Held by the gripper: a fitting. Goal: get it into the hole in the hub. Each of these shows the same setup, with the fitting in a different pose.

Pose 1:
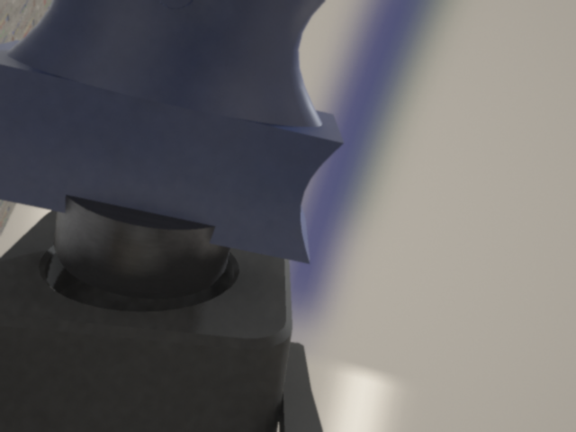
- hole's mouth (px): (143, 262)

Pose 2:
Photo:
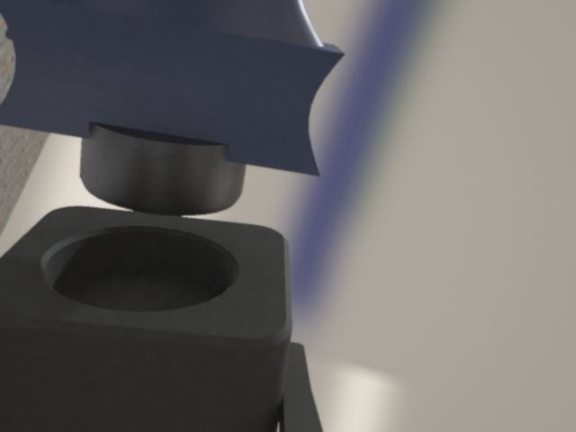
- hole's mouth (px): (143, 262)

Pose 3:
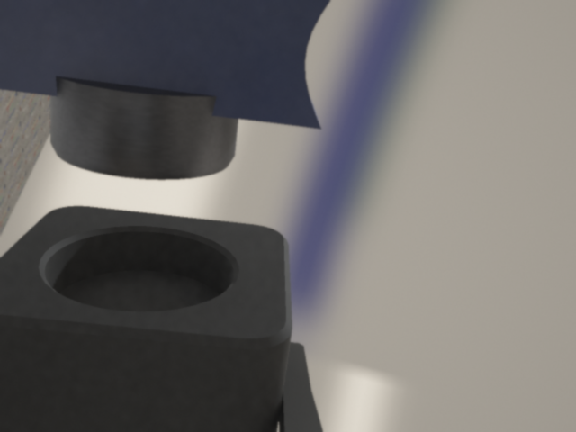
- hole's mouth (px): (143, 262)

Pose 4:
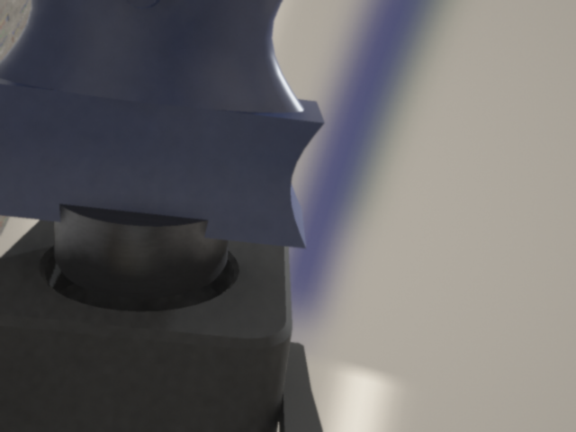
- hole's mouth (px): (143, 262)
